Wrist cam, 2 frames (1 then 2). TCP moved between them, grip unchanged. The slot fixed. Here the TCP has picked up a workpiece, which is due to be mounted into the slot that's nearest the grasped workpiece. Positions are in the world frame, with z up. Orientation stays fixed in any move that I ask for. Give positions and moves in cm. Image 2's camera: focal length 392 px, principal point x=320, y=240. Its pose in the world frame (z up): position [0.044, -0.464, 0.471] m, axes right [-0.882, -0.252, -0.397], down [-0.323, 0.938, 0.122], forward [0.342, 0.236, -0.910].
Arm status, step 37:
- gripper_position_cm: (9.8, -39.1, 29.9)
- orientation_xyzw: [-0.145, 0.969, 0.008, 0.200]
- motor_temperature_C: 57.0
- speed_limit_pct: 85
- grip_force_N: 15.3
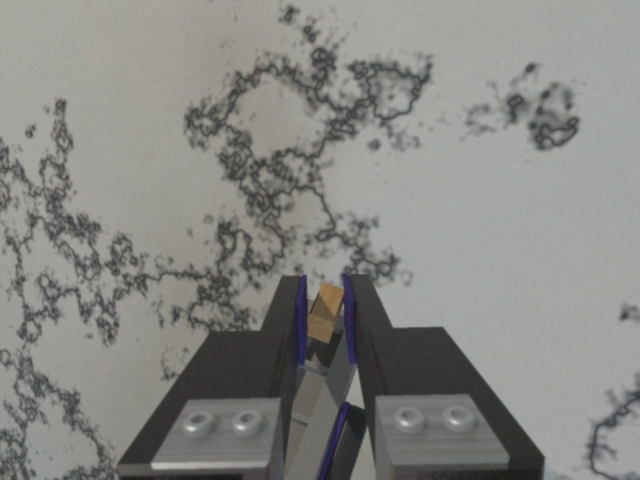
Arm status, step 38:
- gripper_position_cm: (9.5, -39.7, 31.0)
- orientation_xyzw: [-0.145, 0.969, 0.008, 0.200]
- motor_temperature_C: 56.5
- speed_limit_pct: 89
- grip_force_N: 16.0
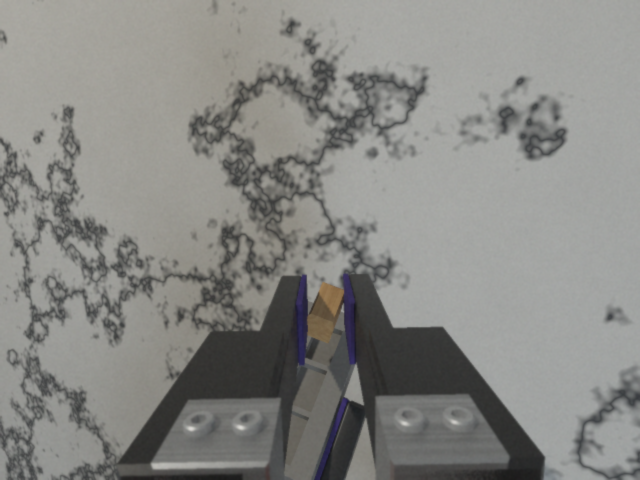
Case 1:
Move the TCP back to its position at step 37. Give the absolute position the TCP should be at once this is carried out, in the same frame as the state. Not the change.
(9.8, -39.1, 29.9)
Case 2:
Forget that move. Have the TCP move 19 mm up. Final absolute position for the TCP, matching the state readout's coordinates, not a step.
(9.5, -39.7, 32.9)
